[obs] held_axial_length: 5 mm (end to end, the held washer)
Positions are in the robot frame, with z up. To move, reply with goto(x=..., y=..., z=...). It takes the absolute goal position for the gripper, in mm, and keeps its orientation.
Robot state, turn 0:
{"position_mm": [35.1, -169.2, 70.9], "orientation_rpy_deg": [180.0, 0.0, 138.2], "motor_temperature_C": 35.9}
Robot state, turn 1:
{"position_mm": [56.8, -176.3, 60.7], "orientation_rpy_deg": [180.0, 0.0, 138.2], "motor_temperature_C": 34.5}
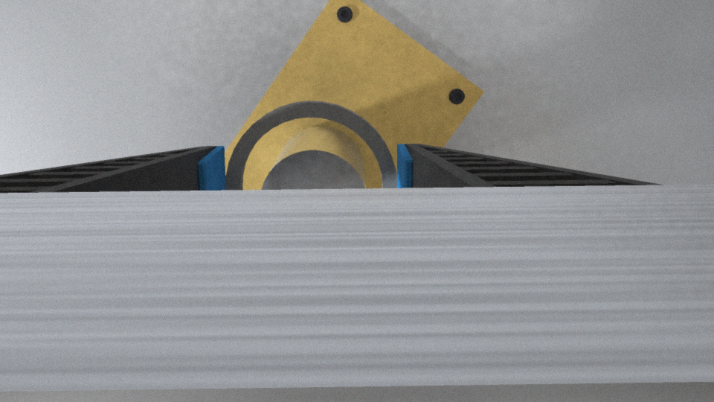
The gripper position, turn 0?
[35.1, -169.2, 70.9]
